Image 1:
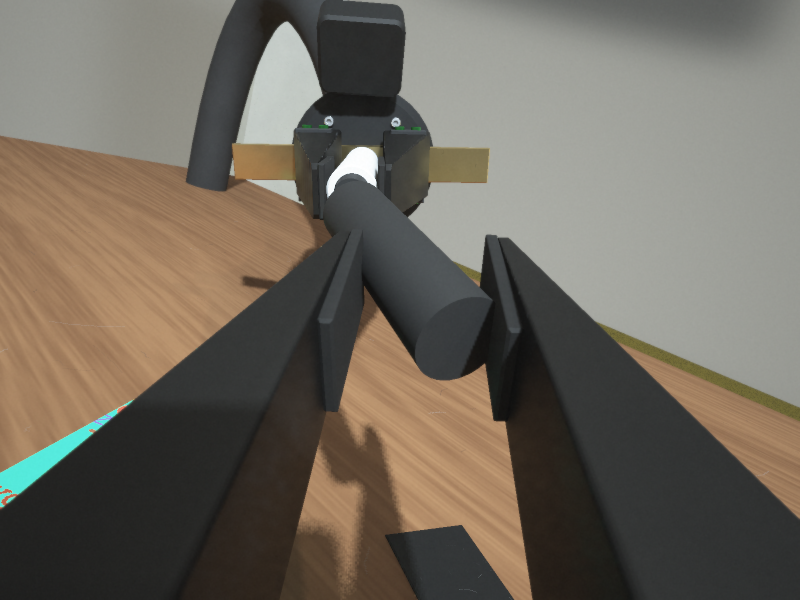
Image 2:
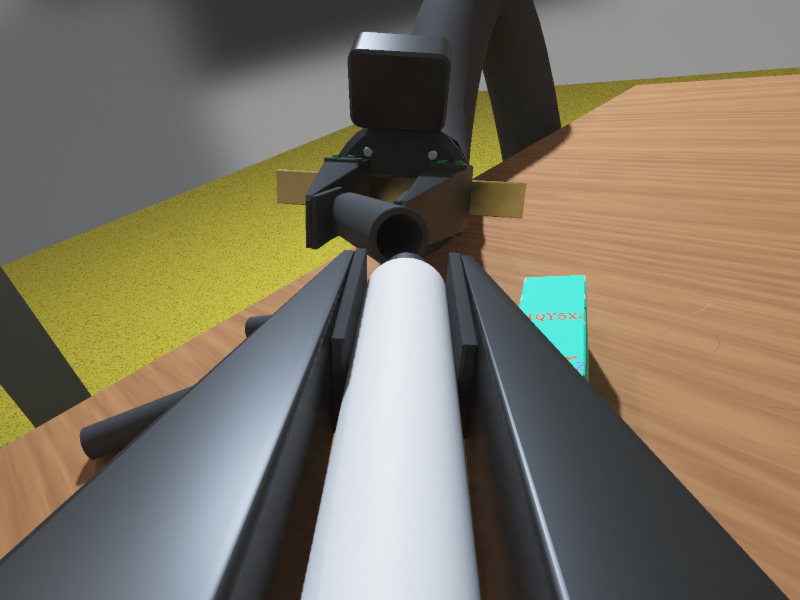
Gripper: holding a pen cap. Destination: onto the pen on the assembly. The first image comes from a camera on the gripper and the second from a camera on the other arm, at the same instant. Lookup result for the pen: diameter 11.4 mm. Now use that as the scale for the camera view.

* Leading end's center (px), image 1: [354, 212]

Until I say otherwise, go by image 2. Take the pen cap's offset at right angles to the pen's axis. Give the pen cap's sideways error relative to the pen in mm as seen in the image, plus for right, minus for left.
-2.3 mm

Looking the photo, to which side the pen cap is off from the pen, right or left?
Left
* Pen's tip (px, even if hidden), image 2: [407, 262]
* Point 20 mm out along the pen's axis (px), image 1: [345, 211]
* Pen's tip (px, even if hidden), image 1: [349, 199]
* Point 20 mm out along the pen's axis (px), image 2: [408, 232]
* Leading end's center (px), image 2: [399, 238]

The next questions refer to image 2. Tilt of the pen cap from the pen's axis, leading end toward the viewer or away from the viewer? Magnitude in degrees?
Toward, 13°

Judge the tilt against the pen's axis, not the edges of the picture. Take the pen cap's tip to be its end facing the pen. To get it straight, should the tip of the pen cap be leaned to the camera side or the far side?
Lean it 13° to the far side.

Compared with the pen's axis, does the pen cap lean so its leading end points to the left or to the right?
Right

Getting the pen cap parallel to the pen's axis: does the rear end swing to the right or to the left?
Right
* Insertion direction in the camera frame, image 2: [-0.03, 0.46, -0.89]

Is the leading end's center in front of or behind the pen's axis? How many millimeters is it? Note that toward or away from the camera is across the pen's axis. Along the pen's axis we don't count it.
Behind, 0.8 mm

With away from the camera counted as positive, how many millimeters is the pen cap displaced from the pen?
0.8 mm
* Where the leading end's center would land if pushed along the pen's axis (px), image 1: [357, 201]
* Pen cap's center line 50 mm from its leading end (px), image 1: [441, 317]
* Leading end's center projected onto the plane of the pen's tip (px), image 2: [397, 264]
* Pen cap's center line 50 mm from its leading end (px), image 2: [354, 217]

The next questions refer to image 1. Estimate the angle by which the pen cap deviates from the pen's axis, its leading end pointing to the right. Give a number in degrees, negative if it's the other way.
-20

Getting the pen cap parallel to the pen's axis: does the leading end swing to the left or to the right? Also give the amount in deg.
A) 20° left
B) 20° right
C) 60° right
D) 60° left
B
